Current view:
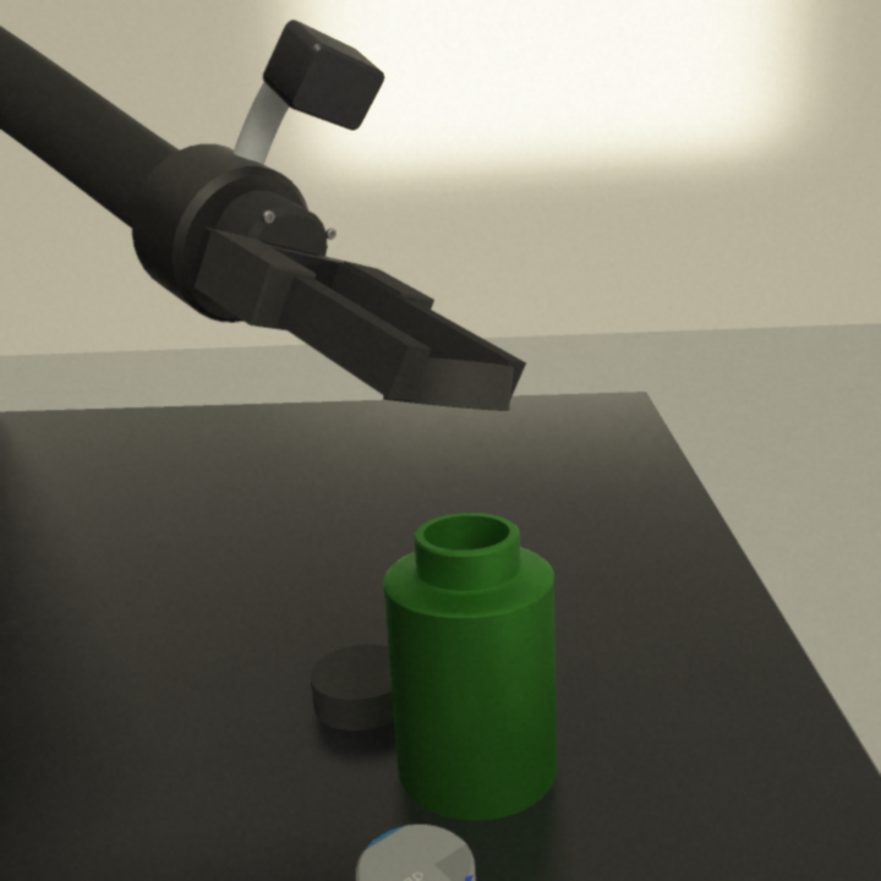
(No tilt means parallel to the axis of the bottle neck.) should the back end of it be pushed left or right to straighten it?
left
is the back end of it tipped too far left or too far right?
right
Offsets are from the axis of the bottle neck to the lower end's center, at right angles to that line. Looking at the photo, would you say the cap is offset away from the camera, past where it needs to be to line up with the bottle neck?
Yes
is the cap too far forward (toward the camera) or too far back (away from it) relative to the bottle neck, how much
too far back, 5.1 mm
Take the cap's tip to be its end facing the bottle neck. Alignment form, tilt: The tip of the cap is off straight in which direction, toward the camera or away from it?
The tip is off straight by 13.7° toward the camera.
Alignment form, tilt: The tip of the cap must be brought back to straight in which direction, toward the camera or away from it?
The tip must be brought back 13.7° away from the camera.
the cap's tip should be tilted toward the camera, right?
no
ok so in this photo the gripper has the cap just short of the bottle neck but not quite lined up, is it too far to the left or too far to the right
too far to the left
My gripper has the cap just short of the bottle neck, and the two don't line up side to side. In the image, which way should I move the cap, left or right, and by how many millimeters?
Right, 5.2 mm
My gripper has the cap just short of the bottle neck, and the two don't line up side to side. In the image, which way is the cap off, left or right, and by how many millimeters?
Left, 5.2 mm
